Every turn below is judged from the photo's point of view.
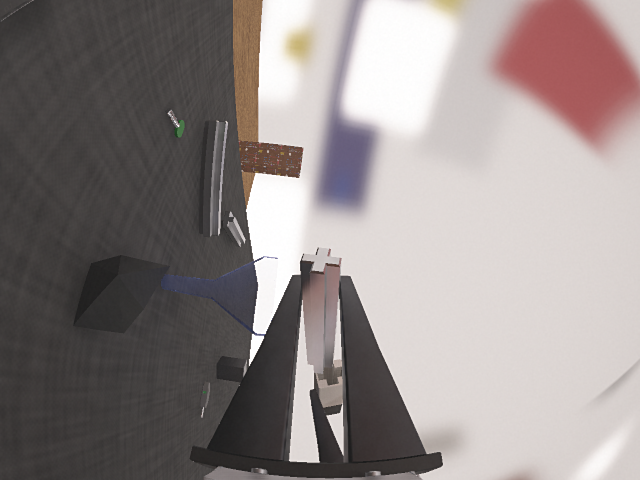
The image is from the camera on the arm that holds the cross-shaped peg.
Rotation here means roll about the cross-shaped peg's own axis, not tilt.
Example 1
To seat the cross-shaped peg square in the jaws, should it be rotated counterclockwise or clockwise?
counterclockwise
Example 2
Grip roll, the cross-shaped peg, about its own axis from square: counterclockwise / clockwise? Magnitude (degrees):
9° clockwise
